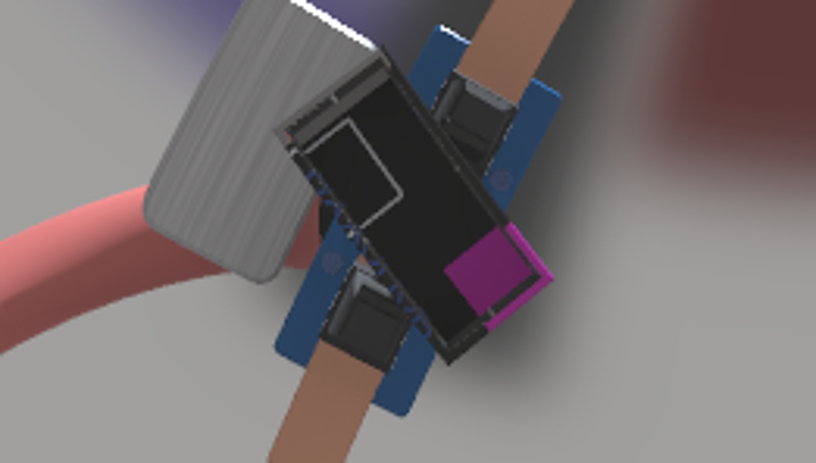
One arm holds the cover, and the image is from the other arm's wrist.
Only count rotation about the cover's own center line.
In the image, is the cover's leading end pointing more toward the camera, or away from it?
toward
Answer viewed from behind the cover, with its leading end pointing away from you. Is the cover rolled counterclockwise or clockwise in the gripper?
counterclockwise
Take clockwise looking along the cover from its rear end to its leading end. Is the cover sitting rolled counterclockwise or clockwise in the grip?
counterclockwise
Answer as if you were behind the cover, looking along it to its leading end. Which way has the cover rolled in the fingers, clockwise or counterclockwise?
counterclockwise
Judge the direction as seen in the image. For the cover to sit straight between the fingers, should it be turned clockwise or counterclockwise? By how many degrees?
25 degrees counterclockwise
